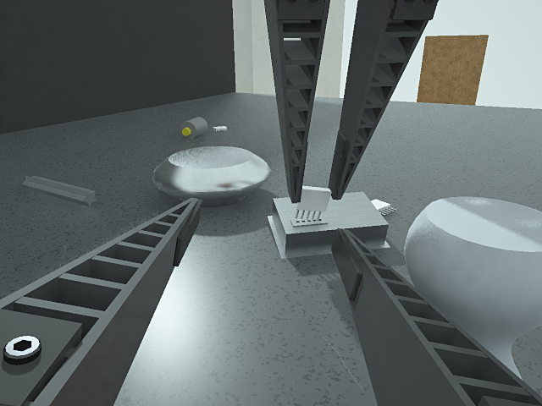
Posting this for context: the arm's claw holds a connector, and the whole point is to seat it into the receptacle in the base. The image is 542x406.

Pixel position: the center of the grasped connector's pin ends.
(306, 219)
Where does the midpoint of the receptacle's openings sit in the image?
(308, 220)
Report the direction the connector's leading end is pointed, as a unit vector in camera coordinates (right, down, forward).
[-0.21, 0.86, 0.47]
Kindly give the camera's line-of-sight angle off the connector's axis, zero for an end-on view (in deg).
61 degrees
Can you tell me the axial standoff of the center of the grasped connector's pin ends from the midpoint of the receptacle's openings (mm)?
1.6 mm
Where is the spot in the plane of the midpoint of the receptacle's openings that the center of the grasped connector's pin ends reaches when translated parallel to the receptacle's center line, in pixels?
(306, 221)
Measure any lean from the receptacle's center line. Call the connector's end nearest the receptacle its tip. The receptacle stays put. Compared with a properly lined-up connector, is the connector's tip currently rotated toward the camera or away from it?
The tip is rotated 5° toward the camera.
